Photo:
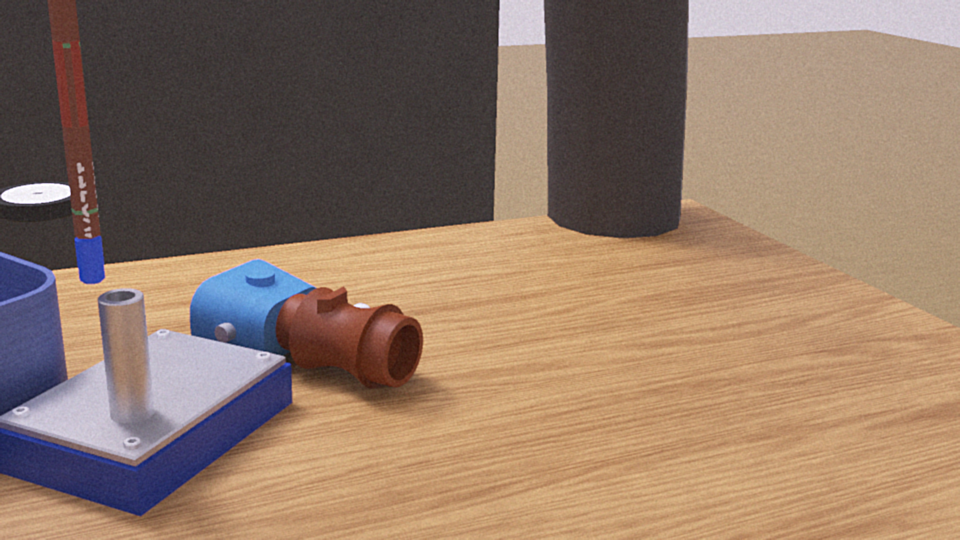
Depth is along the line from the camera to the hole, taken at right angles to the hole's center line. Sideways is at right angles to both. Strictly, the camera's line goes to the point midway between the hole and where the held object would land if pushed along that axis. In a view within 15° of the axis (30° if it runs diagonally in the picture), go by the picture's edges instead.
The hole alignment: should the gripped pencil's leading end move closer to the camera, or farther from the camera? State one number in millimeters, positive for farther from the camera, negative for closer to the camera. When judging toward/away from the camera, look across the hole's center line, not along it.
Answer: -7

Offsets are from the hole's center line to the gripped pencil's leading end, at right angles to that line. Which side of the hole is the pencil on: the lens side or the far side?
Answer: the far side

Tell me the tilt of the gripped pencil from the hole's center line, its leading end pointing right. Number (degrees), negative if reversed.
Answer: 0

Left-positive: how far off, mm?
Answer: 8 mm

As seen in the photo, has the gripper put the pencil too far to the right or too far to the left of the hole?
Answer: It has put it too far to the left.
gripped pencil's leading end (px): [92, 281]
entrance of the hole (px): [120, 296]
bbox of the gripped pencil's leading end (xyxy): [83, 278, 102, 284]
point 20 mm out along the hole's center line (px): [114, 234]
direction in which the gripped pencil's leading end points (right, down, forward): [-0.02, 0.94, 0.35]
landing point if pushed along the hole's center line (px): [93, 290]
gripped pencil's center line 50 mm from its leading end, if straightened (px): [75, 121]
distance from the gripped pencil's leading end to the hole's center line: 10 mm
